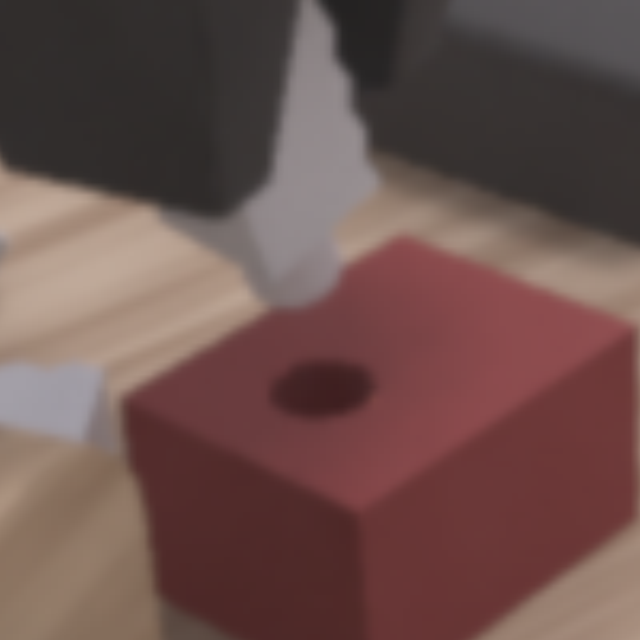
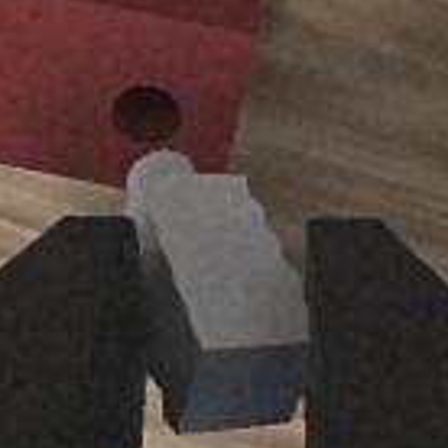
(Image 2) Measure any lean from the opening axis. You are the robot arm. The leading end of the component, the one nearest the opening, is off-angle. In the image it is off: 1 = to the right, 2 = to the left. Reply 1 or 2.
2
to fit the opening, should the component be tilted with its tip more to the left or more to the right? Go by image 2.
right
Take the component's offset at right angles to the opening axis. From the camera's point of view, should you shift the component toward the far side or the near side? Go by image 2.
The far side
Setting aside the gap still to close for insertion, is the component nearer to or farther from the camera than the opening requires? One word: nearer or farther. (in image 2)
nearer
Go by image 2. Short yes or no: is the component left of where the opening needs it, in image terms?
No
